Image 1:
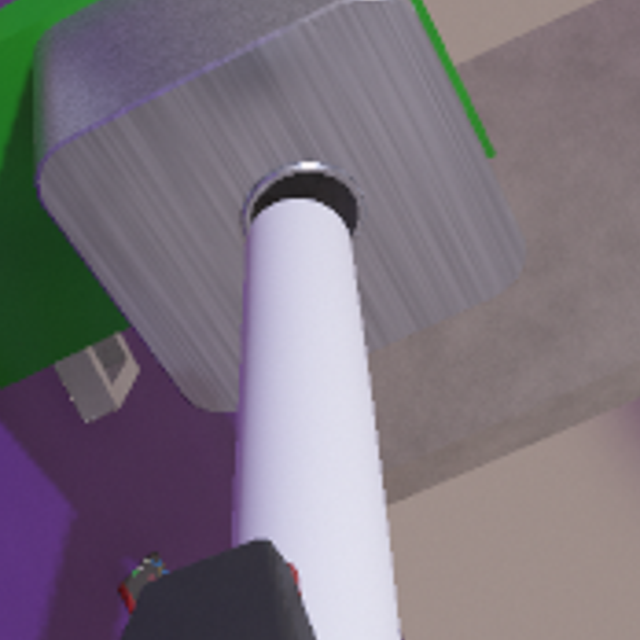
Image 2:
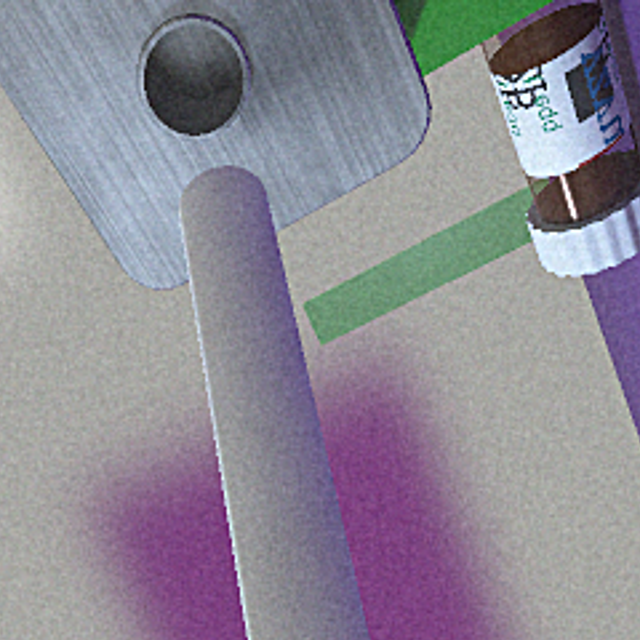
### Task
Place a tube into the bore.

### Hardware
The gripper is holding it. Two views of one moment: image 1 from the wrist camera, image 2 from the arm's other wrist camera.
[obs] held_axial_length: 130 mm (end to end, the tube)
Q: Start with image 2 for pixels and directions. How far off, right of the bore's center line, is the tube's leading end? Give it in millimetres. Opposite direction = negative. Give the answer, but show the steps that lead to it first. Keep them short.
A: Leading end at (223, 207), bore at (193, 82)
Gap along the axis ≈ 24.6 mm
Pushed straight in, it lands at (226, 151)
Its miss has a component of 38.3 px right
Scale that way ≈ 5.58 px/mm
Offset = 38.3 / 5.58 = 6.9 mm
Final answer: 6.9
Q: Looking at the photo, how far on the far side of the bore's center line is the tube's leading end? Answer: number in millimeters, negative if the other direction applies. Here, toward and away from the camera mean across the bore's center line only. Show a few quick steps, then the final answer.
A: Image 2: leading end at (223, 207), bore at (193, 82)
Image 1: leading end at (298, 248), bore at (304, 218)
Let g be the gap along the axis, d the offset away from image 2's camera, and s the offset to the right in image 2
s ≈ 6.9 mm
In image 2 it looks 17.1 mm out along the axis: 0.29 g + 0.96 d - 0.06 s = 17.1
In image 1 it looks 3.9 mm out along the axis: 0.58 g - 0.75 d - 0.32 s = 3.9
Solving: g = 24.5 mm, d = 10.8 mm
Final answer: 10.8
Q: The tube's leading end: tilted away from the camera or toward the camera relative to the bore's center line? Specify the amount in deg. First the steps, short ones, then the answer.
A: Leading end at (223, 207)
50 mm back along its center line: (267, 434)
If it were straight, that would be at (215, 364)
The difference has a component of 73.4 px away from the camera
At about 6.41 px/mm, that's 73.4 / 6.41 = 11.5 mm
Its back end leans asin(11.5 / 50) = 13° that way, so its leading end points toward the camera
Final answer: toward, 13°
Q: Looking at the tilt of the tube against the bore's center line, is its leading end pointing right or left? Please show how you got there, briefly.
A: Leading end at (223, 207)
50 mm back along its center line: (267, 434)
If it were straight, that would be at (215, 364)
The difference has a component of 62.7 px right
At about 7.29 px/mm, that's 62.7 / 7.29 = 8.6 mm
Its back end leans asin(8.6 / 50) = 10° that way, so its leading end points left
Final answer: left
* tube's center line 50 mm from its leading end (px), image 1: (305, 408)
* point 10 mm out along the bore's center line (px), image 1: (314, 254)
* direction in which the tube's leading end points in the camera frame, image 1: [0.12, -0.50, 0.86]
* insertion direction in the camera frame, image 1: [-0.04, -0.70, 0.72]
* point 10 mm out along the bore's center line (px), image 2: (191, 101)
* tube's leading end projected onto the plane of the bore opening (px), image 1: (273, 157)
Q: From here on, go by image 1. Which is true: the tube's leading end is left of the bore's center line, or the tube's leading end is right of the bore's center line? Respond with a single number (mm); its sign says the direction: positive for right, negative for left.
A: -2.1
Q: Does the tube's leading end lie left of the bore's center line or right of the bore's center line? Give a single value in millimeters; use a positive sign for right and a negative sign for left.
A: -2.1
